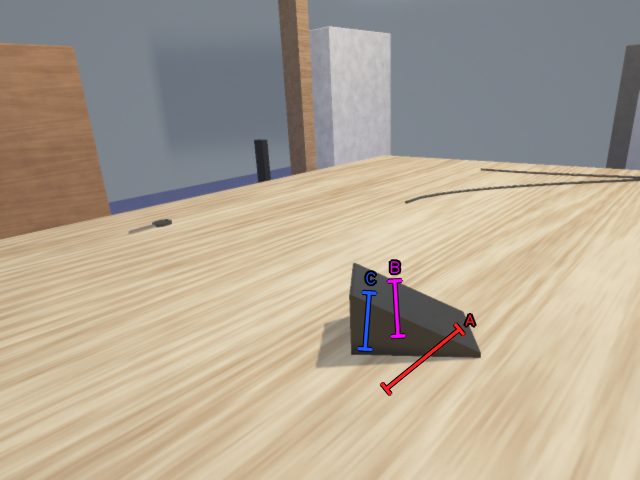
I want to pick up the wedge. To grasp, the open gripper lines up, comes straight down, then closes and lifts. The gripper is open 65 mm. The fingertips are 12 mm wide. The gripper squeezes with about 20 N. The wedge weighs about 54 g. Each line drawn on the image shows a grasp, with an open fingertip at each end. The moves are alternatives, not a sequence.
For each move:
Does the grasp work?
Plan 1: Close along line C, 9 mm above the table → Yes
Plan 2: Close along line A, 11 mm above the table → No
